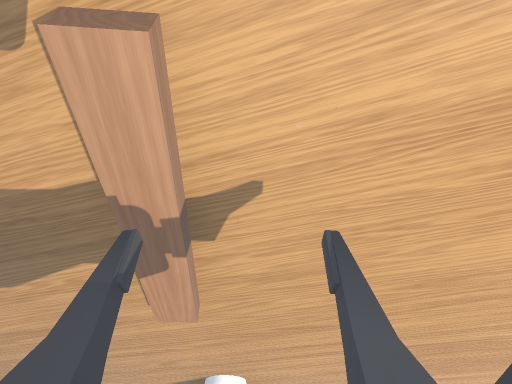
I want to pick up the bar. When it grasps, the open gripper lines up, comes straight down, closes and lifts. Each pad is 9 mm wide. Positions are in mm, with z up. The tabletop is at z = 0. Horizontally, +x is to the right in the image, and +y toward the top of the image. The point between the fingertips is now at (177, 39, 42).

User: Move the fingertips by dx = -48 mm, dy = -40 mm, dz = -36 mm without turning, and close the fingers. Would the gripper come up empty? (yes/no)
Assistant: no
